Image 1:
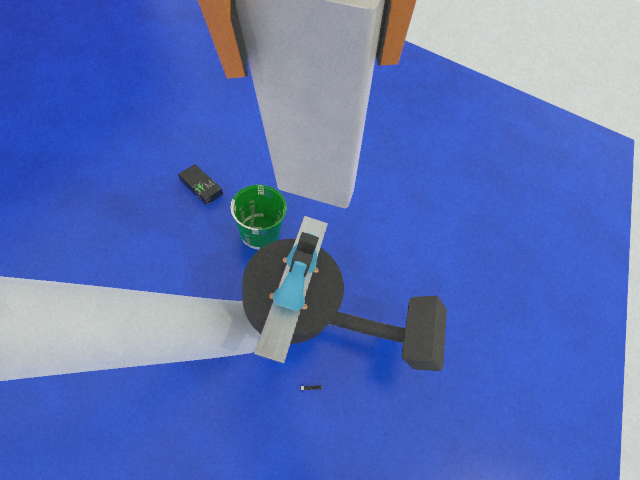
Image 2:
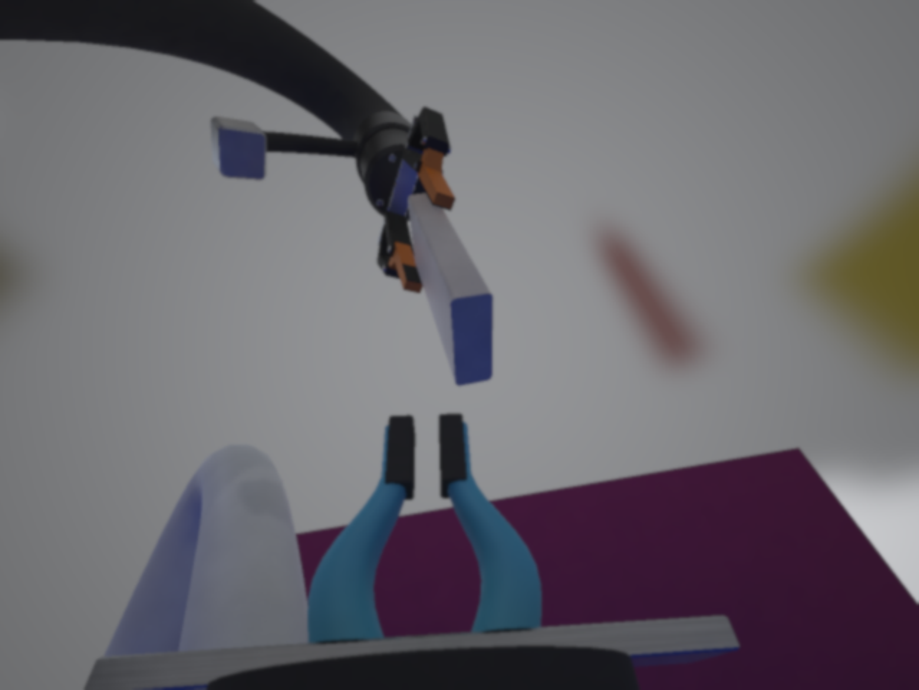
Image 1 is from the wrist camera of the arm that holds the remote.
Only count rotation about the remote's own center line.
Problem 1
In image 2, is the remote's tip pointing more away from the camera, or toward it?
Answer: Toward
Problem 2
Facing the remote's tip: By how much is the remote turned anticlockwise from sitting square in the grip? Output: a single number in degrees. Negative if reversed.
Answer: 24
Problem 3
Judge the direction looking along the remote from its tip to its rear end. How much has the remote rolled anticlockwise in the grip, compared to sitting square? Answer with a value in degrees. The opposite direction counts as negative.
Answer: 24
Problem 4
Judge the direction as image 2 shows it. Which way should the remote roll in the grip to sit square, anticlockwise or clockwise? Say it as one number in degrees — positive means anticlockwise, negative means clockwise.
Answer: -24
